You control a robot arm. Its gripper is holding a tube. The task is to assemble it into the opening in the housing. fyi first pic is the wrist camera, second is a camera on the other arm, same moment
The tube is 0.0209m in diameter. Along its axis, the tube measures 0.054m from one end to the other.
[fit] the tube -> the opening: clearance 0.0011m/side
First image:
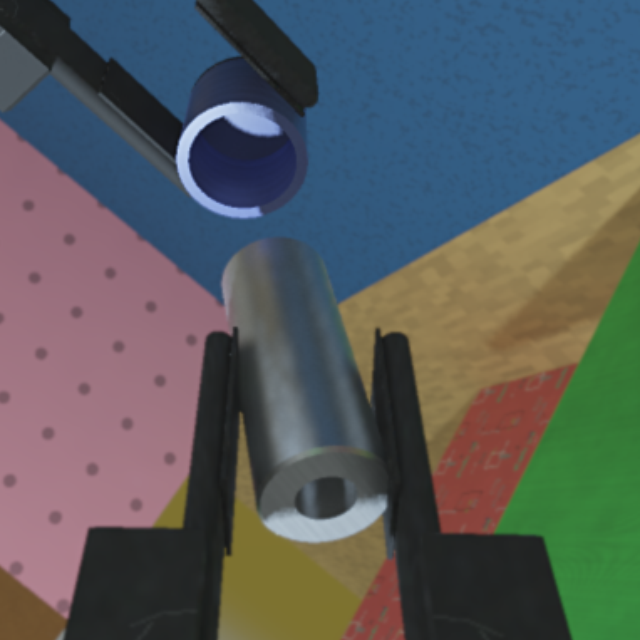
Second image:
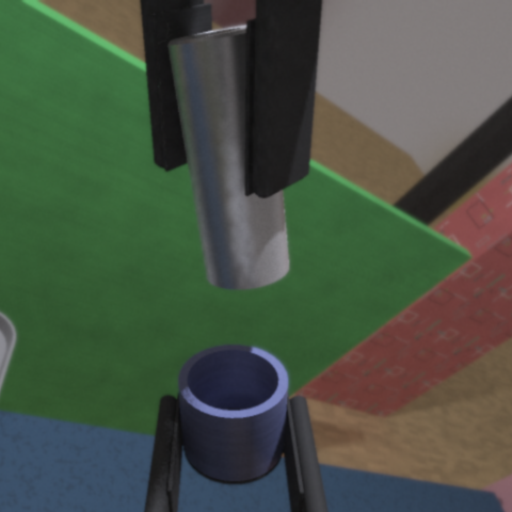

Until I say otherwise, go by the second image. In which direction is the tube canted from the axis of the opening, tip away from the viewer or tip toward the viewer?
toward

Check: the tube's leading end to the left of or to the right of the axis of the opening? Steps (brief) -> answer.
Tip at (247, 270), opening at (232, 378)
Gap along the axis ≈ 22.3 mm
Pushed straight in, it lands at (246, 340)
Its miss has a component of 13.6 px to the right
Scale that way ≈ 3.81 px/mm
Offset = 13.6 / 3.81 = 3.6 mm
=> right

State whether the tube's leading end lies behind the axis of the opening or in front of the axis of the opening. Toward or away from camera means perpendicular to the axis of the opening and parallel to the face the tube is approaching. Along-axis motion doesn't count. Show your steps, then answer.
The second image: tip at (247, 270), opening at (232, 378)
The first image: tip at (274, 280), opening at (242, 162)
Let g be the gap along the axis, d the offset away from the second image's camera, and s the offset to the right in the second image
s ≈ 3.6 mm
In the second image it looks 27.0 mm out along the axis: 0.75 g + 0.66 d - 0.01 s = 27.0
In the first image it looks 8.5 mm across the axis (right is positive): 0.71 d - 0.7 s = 8.5
Solving: g = 22.4 mm, d = 15.5 mm
=> behind

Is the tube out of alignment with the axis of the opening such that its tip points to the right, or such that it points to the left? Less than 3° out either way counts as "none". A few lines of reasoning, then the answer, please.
Tip at (247, 270)
50 mm back along its center line: (220, 54)
If it were straight, that would be at (250, 54)
The difference has a component of 30.3 px to the left
At about 4.92 px/mm, that's 30.3 / 4.92 = 6.2 mm
Its back end leans asin(6.2 / 50) = 7° that way, so its tip points to the right
=> right
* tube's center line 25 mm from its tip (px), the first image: (294, 365)
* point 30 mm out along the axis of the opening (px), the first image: (234, 243)
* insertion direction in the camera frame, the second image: [0.05, 0.81, 0.58]
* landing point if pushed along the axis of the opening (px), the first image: (275, 219)
